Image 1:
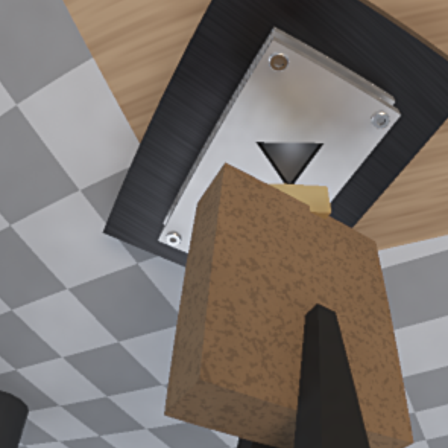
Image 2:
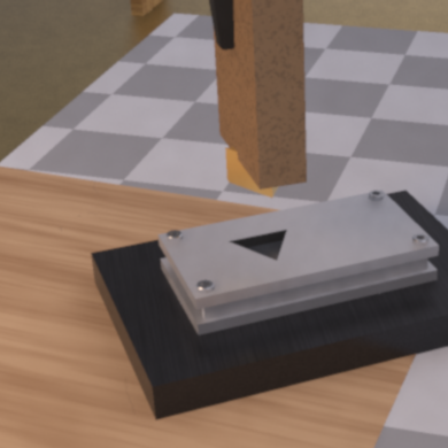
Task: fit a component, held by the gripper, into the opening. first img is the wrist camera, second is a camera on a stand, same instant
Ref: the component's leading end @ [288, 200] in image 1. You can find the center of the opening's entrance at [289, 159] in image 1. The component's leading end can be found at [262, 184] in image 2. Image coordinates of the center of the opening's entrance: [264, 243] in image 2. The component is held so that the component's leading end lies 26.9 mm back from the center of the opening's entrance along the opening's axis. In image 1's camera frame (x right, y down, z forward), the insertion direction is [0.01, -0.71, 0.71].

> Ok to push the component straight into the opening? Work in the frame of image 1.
Not yet. Turn the component 3° anticlockwise, as seen from its rear end. Then slide it straight in.
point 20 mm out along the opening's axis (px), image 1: [289, 188]
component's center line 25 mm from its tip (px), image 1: [290, 250]
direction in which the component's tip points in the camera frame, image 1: [-0.02, -0.73, 0.69]
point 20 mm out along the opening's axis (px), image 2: [262, 200]
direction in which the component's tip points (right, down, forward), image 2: [0.02, 0.87, 0.49]
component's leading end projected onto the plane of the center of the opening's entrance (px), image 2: [264, 243]
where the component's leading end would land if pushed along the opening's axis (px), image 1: [289, 159]
